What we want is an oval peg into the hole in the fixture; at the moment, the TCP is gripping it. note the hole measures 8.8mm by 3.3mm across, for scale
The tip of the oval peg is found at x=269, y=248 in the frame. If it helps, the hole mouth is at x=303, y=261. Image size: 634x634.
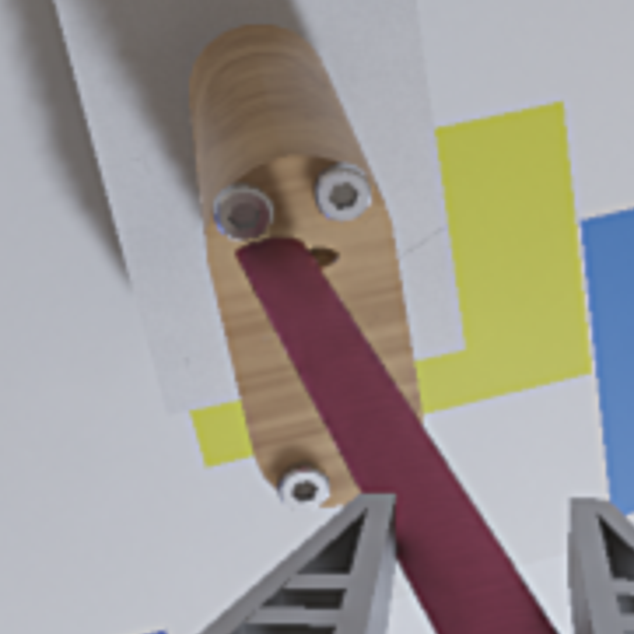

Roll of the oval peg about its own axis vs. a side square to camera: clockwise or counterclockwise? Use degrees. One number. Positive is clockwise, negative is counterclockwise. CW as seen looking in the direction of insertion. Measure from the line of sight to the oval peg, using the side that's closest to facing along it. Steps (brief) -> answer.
Across its tip, its midline runs from x=235, y=254 to x=303, y=243
Square to the camera, that would run from x=239, y=266 to x=299, y=231
So it's rolled about 24° clockwise
Answer: 24
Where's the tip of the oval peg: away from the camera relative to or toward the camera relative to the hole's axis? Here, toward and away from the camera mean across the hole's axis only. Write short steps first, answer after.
Tip at x=269, y=248, hole at x=303, y=261
Gap along the axis ≈ 1.8 mm
Pushed straight in, it lands at x=268, y=243
Its miss has a component of 26.1 px toward the camera
Scale that way ≈ 7.44 px/mm
Offset = 26.1 / 7.44 = 3.5 mm
Answer: toward
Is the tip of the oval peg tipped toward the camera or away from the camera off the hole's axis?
toward
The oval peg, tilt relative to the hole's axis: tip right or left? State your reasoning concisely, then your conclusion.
Tip at x=269, y=248
50 mm back along its center line: x=403, y=474
If it were straight, that would be at x=321, y=486
The difference has a component of 82.5 px right
At about 11.62 px/mm, that's 82.5 / 11.62 = 7.1 mm
Its rear end leans asin(7.1 / 50) = 8° that way, so its tip points left
Answer: left
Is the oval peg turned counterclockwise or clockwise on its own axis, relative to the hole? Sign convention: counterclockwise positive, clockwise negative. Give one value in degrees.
-7
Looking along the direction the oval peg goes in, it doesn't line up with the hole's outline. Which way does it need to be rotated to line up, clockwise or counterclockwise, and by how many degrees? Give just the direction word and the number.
counterclockwise 7
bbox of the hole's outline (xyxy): [268, 247, 337, 275]
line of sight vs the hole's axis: 26°
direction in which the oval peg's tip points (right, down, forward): [-0.37, -0.41, 0.83]
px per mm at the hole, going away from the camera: 7.3
